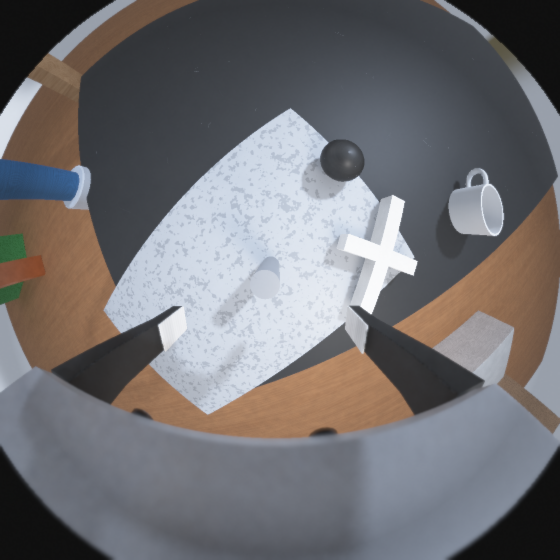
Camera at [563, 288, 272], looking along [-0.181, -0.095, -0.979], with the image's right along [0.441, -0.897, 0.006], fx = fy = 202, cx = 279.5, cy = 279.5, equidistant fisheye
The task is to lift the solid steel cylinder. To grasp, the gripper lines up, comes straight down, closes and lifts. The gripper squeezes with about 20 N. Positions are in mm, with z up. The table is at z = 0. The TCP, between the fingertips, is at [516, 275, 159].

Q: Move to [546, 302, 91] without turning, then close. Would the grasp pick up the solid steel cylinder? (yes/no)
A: no

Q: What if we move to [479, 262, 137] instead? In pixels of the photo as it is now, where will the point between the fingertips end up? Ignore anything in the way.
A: [261, 354]

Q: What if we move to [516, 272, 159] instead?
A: [267, 321]

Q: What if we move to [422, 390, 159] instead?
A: [106, 344]

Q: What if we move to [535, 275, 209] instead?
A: [276, 330]

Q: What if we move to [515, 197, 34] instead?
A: [326, 306]

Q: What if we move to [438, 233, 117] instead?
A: [272, 384]

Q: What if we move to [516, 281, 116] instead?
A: [260, 296]

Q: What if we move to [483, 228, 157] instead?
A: [303, 381]
